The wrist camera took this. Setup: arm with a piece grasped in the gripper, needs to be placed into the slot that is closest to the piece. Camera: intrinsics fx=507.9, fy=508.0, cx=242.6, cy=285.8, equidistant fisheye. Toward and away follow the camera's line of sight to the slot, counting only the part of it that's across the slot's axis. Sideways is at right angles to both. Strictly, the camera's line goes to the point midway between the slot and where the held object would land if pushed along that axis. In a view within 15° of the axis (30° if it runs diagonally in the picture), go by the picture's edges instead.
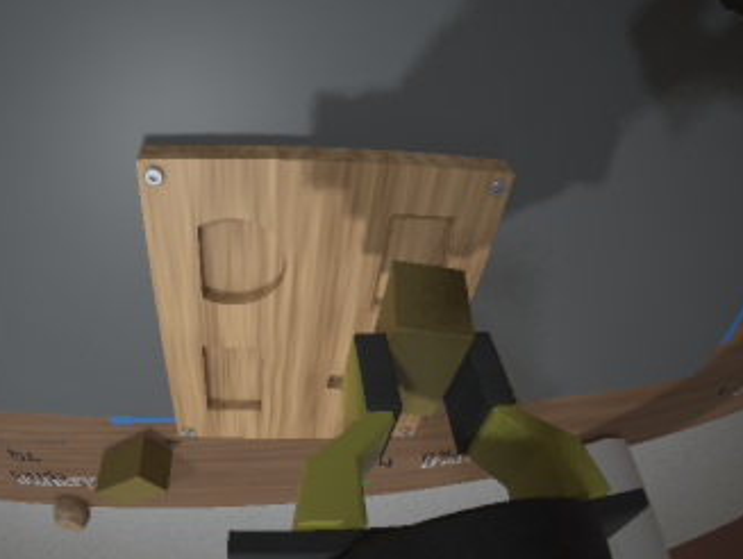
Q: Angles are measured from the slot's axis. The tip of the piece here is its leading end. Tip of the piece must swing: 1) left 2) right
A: 1

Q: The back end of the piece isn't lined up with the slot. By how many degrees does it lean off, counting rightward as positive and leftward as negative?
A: -11°

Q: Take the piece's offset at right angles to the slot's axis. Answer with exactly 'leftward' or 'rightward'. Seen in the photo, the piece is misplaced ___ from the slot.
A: leftward

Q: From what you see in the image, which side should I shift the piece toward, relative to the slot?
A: The right

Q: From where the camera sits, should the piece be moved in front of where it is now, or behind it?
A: behind

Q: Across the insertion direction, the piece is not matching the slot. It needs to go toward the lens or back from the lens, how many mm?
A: Back from the lens, 6.0 mm.

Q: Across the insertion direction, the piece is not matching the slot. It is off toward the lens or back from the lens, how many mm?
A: Toward the lens, 6.0 mm.
